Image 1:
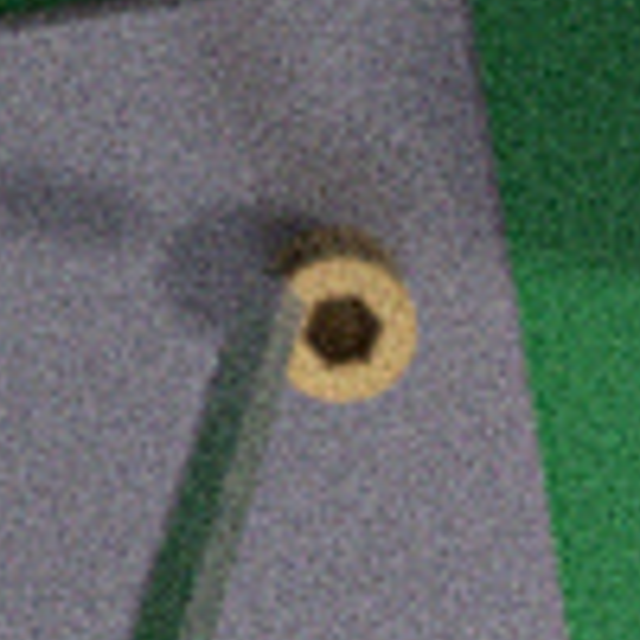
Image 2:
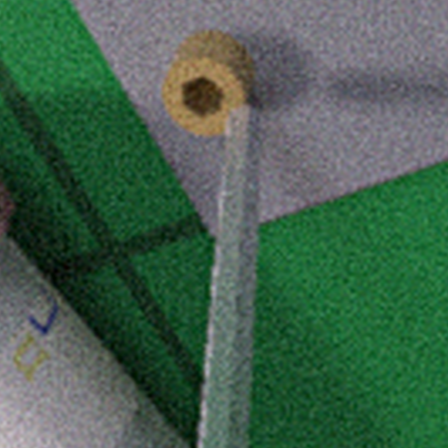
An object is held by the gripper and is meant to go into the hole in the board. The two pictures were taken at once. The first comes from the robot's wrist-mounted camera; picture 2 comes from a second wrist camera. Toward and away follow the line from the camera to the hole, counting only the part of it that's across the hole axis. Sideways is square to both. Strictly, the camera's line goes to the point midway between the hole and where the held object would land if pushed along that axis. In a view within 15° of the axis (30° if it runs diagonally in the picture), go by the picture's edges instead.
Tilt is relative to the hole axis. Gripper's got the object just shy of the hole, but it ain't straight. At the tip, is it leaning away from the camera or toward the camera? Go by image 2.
Away
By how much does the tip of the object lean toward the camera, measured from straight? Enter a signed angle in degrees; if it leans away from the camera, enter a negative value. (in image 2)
-6°
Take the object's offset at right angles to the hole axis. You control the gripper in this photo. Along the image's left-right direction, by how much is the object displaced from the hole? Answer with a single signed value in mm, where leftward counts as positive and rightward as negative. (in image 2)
-4.1 mm
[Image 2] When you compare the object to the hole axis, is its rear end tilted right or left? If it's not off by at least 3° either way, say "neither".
right
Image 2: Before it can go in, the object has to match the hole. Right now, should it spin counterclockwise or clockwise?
counterclockwise
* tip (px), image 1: (271,304)
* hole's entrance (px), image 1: (342,331)
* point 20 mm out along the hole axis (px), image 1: (378,491)
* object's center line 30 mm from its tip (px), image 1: (190,567)
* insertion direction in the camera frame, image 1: [-0.16, -0.52, 0.84]
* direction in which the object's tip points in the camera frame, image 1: [0.00, -0.53, 0.85]
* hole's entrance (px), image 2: (203,97)
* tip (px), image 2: (245,121)
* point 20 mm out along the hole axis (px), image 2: (151,224)
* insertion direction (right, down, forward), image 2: [0.16, -0.72, 0.68]
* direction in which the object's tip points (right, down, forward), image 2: [0.00, -0.68, 0.73]
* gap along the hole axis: 1.7 mm
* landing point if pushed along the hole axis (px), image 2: (248,111)
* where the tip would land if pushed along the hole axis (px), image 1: (269,292)
